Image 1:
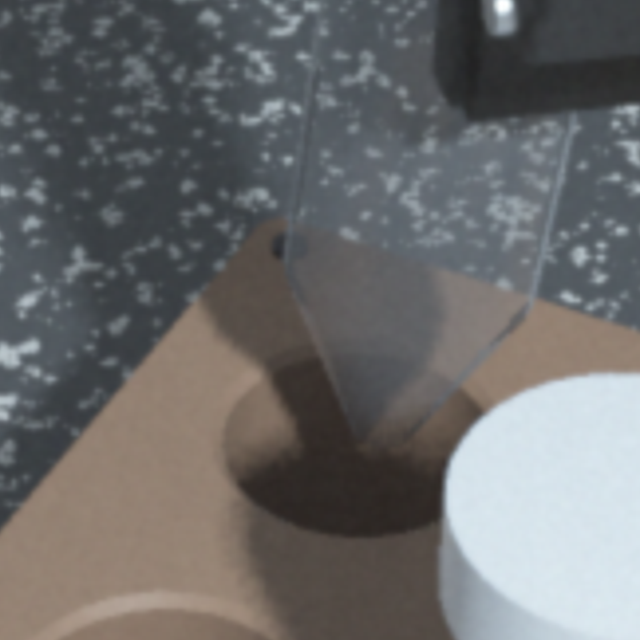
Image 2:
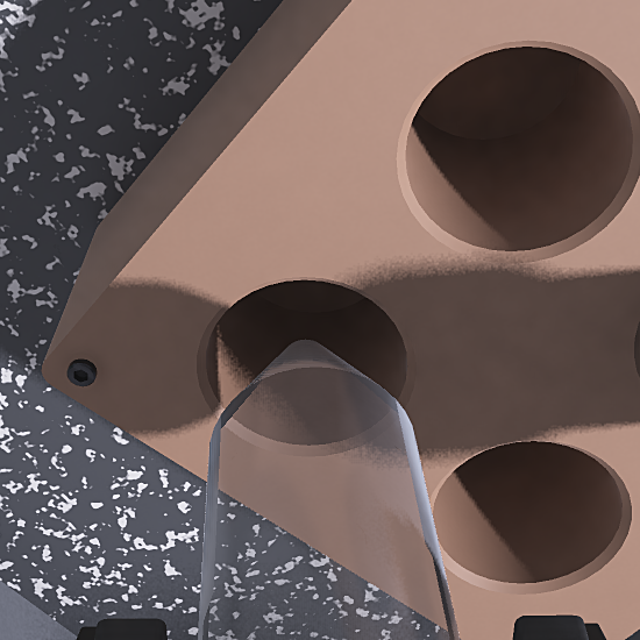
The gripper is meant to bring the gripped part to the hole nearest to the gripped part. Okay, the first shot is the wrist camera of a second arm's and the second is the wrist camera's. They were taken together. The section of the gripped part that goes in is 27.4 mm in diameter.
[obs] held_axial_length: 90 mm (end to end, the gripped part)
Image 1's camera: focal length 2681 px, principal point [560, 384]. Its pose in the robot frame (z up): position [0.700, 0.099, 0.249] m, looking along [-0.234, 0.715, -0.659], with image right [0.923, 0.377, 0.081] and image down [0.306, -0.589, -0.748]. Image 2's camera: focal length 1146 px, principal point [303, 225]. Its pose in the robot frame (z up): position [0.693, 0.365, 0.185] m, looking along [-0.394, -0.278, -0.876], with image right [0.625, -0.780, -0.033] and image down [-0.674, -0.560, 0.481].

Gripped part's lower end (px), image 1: [381, 427]
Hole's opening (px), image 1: [359, 434]
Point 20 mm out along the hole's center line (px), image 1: [365, 299]
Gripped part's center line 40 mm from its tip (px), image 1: [431, 159]
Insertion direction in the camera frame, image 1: [-0.08, 0.75, 0.66]
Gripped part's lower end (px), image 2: [305, 359]
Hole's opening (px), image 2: [306, 371]
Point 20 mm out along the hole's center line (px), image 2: [301, 457]
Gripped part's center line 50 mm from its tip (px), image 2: [323, 592]
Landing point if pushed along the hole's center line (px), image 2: [305, 357]
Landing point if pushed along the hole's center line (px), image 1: [381, 430]
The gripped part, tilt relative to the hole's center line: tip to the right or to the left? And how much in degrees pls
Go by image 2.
Left, 4 deg
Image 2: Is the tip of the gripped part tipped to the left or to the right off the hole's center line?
Left
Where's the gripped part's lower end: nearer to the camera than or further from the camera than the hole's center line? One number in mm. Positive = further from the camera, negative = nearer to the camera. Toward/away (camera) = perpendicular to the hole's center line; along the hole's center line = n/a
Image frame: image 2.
-2.6
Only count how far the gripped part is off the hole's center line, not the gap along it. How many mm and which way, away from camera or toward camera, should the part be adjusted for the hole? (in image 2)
2.6 mm away from the camera.
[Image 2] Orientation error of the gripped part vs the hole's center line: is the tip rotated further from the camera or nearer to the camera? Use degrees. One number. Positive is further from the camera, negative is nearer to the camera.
5
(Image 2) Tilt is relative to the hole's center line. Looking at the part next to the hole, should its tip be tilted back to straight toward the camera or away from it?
Its tip should be tilted back toward the camera.
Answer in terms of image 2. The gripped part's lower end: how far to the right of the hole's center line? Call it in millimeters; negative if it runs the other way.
-0.2
